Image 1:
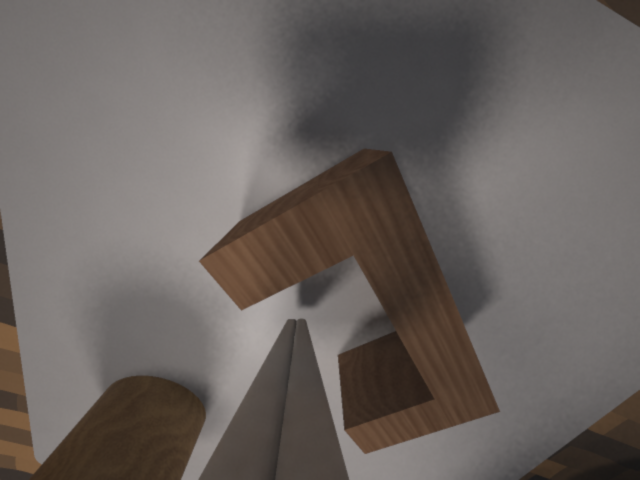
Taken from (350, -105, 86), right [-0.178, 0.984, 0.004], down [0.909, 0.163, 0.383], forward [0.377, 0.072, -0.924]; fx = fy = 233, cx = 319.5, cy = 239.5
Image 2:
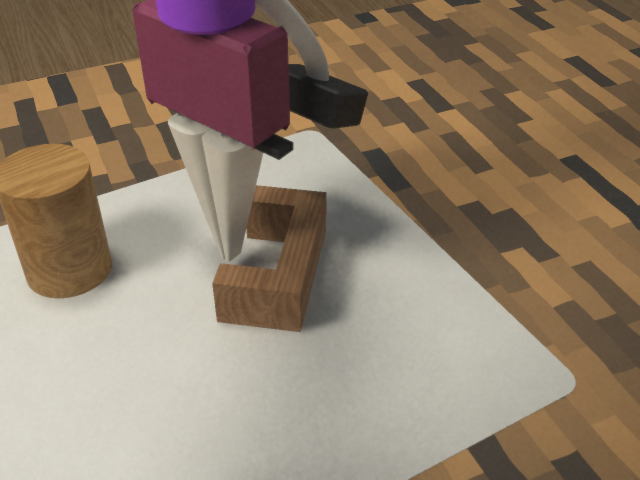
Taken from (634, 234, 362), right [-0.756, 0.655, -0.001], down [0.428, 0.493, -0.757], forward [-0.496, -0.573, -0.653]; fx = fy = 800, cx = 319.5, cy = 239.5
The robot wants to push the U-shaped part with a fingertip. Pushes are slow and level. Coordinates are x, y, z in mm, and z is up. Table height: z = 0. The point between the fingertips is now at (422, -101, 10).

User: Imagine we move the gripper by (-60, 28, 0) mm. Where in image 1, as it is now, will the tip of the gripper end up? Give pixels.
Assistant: (407, 199)

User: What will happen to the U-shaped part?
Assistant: It slides, and turns clockwise by about 25° (seen from above).

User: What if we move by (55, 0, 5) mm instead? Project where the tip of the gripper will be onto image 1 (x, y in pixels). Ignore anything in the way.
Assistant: (280, 421)

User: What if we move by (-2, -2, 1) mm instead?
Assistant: (293, 325)

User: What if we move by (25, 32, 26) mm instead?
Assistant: (368, 444)
